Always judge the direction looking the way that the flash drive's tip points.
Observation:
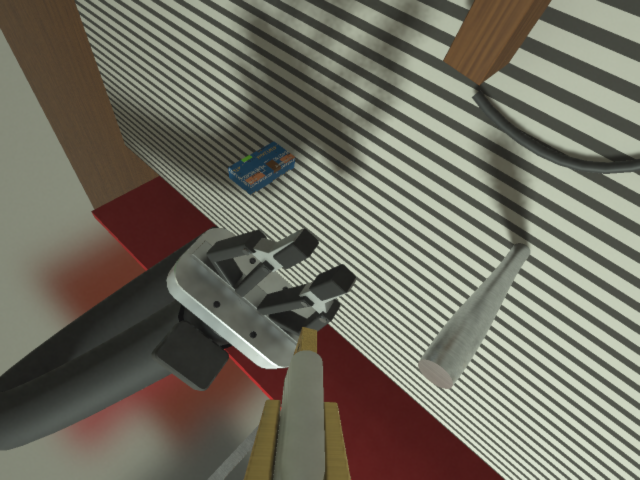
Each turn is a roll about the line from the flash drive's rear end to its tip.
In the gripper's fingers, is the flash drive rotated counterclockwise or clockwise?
Clockwise
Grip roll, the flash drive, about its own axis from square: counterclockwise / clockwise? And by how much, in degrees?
Clockwise, 12.9°
